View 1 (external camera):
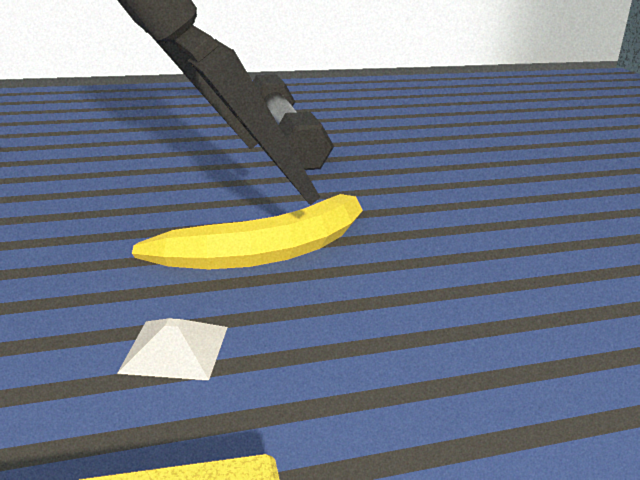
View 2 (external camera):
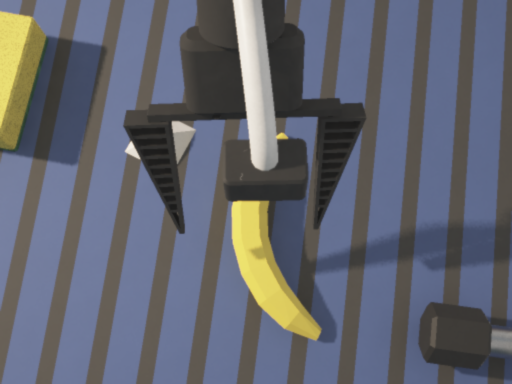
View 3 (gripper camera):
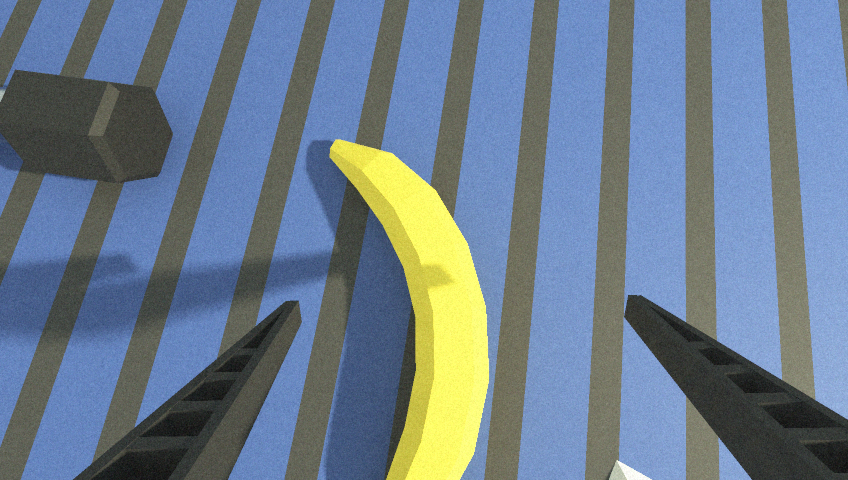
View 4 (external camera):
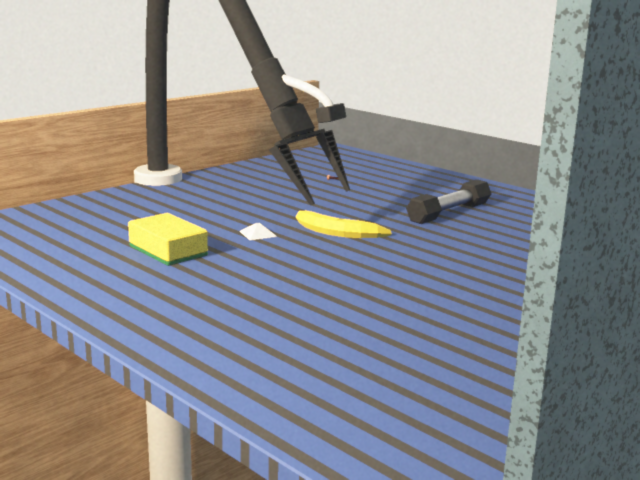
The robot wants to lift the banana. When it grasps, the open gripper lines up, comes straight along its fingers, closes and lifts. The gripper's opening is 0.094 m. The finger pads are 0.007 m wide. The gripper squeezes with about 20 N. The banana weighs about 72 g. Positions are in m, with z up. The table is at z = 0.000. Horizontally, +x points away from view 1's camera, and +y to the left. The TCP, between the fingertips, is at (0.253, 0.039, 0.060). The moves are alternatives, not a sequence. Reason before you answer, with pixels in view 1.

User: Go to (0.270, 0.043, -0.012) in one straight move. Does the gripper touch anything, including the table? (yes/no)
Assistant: Path of the gripper's tip: (281, 170) to (275, 260)
Height above the table: 0.060 m to -0.012 m
After 0.059 m, a finger hits the table at (247, 218).
Answer: yes

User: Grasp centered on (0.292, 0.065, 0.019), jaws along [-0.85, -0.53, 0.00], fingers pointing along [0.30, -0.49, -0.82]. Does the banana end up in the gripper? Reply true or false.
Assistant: Open fingertips: (218, 181) and (279, 230)
Their height above the table: 0.019 m
Way in: a finger hits the banana at (267, 224).
Answer: false

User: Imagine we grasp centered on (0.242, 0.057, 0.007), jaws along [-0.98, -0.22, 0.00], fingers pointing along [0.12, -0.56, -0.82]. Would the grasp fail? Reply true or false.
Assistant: Open fingertips: (241, 222) and (260, 292)
Their height above the table: 0.007 m
Way in: clear.
The fingers overlap it by 0.024 m from their tips.
Width at the pads: 0.028 m
Once gripped, the pads press on it about 10° from head-on.
Weight: about 72 g
Center of mass: (275, 233)
The pads can hold that.
Answer: false

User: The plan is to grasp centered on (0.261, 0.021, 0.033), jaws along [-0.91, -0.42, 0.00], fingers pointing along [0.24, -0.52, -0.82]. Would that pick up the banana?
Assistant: Open fingertips: (281, 180) and (341, 236)
Their height above the table: 0.033 m
Way in: clear.
Between the pads: nothing. They close 0.007 m short of it.
Answer: No

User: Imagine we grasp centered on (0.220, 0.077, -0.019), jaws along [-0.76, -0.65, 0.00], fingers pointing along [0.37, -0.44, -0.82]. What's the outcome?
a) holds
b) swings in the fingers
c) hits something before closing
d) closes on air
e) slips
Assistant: Open fingertips: (177, 275) and (260, 341)
Their height above the table: -0.019 m
Way in: a finger hits the banana at (143, 243).
Answer: c
